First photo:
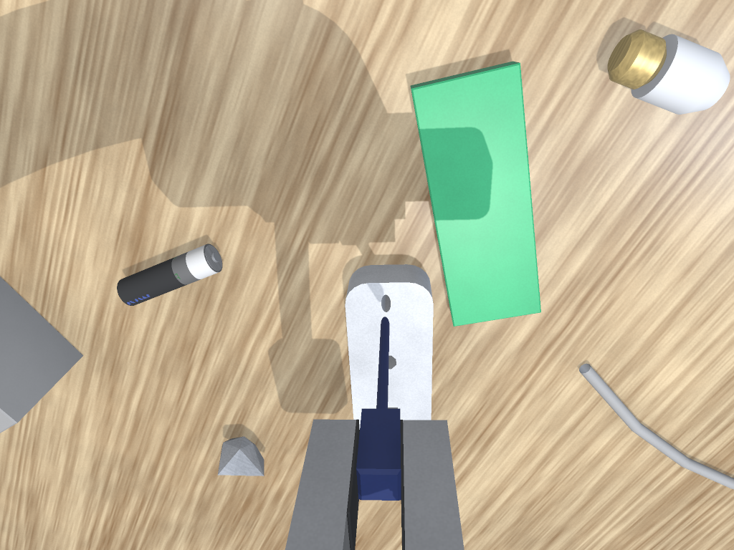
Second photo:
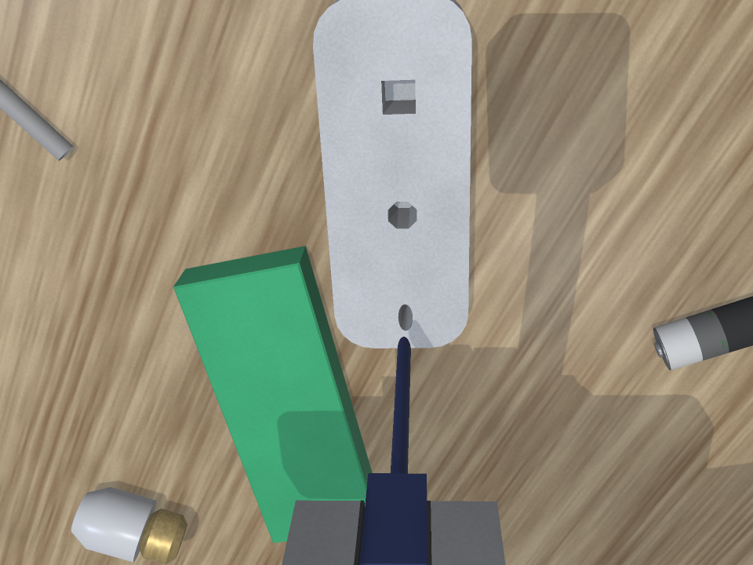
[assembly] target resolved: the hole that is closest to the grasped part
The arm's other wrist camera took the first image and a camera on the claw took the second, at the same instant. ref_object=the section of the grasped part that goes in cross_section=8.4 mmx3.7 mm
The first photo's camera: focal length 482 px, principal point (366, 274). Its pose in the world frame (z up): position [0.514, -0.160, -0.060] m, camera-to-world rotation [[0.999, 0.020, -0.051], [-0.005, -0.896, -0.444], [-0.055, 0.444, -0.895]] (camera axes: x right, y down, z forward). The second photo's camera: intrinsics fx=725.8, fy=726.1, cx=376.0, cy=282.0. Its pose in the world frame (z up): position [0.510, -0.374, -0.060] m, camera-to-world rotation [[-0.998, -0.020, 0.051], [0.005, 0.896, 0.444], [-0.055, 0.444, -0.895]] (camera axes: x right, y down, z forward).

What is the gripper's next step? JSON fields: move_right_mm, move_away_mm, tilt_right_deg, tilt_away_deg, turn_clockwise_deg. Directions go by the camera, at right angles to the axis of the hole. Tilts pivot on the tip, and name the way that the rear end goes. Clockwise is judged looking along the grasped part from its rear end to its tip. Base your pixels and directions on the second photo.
{"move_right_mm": 0.0, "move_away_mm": 0.0, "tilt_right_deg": 0, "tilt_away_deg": 0, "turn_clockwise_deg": 0}
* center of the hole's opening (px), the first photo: (386, 303)
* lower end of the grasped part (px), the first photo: (385, 324)
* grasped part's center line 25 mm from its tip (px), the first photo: (383, 360)
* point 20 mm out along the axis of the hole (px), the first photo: (385, 327)
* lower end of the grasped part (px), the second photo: (404, 349)
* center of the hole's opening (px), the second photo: (405, 317)
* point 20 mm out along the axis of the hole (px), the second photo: (404, 353)
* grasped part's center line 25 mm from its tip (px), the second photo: (402, 403)
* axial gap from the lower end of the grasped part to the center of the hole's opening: 18 mm
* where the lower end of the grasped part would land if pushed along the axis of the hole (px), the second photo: (405, 317)
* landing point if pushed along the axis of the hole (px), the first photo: (386, 303)
